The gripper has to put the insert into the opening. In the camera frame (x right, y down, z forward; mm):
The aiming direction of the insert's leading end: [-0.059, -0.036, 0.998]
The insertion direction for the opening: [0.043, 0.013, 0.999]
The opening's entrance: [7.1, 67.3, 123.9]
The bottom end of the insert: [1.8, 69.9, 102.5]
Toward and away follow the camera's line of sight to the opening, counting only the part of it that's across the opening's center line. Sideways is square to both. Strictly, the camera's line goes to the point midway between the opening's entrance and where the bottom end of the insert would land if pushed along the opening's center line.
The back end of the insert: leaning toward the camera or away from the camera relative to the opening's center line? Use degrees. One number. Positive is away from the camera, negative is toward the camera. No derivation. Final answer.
3
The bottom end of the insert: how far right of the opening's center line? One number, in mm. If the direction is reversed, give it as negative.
-4
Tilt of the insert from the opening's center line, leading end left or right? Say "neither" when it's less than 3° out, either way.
left
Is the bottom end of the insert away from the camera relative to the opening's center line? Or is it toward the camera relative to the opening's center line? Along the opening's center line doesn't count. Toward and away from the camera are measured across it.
away
